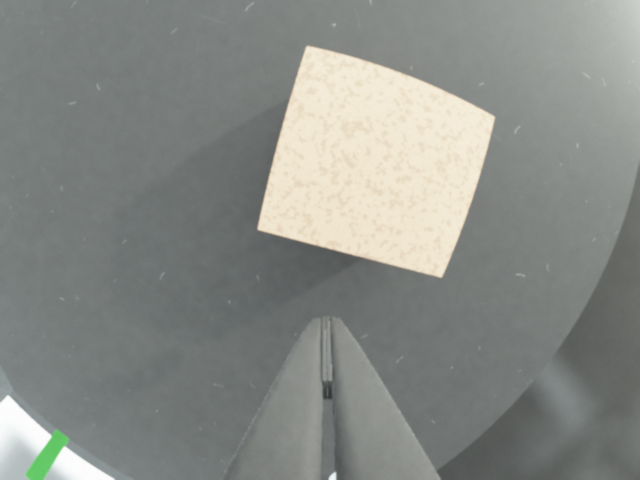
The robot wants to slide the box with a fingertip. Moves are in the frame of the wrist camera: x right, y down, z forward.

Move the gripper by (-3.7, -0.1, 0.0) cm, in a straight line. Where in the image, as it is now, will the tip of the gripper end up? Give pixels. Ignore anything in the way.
(231, 320)

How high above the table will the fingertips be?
4.2 cm

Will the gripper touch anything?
No
